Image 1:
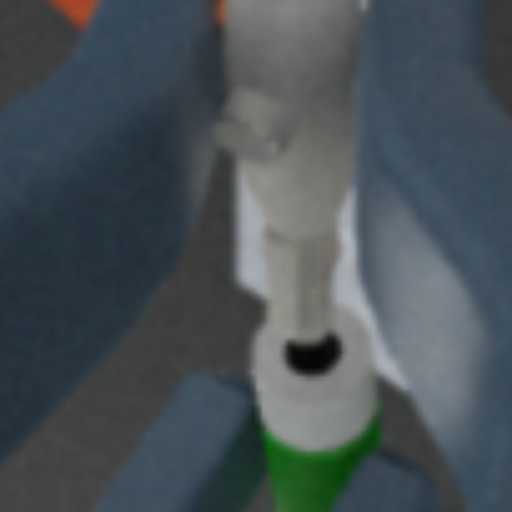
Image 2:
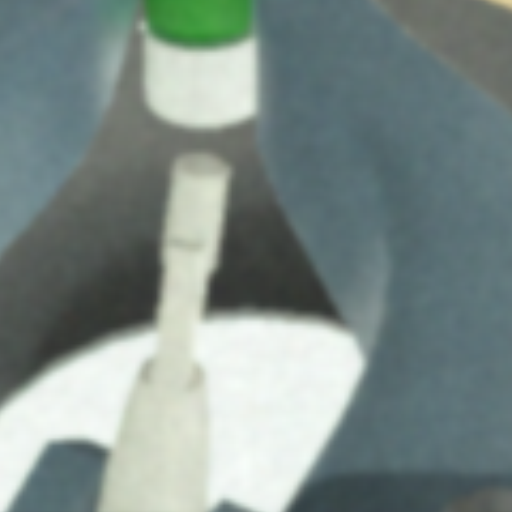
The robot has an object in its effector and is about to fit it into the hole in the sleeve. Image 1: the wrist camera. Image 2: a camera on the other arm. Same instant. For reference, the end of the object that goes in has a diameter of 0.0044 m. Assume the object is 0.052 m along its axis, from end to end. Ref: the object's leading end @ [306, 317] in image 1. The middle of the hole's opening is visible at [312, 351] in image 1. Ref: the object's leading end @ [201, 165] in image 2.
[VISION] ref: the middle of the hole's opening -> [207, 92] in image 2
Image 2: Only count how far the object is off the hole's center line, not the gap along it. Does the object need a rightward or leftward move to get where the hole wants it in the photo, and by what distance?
Rightward, 0.6 mm
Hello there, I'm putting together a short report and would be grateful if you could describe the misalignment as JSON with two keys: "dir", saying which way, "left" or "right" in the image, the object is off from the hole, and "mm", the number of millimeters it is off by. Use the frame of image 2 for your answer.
{"dir": "left", "mm": 0.6}
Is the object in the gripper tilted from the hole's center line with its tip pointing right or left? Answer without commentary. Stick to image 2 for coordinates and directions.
Right
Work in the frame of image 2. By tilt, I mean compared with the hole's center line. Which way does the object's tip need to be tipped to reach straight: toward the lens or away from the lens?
Toward the lens, by 7°.
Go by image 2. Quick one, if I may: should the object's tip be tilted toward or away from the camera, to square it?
Toward
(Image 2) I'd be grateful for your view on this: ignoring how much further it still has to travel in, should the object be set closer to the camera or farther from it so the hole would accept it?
farther
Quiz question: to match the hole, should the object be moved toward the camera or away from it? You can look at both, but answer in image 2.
Away from it
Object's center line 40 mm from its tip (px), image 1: [294, 44]
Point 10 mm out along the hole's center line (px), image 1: [304, 276]
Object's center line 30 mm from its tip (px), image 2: [156, 485]
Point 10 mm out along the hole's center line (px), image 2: [209, 197]
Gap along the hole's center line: 6.2 mm
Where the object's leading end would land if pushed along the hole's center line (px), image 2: [200, 99]
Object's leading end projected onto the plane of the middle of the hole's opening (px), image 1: [311, 363]
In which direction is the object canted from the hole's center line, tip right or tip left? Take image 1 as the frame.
Left
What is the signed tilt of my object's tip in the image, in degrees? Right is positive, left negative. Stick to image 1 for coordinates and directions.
-2°
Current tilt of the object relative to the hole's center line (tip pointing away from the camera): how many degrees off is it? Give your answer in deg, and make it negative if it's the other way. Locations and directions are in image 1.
11
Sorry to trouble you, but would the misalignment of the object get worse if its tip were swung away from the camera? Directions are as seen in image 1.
Yes
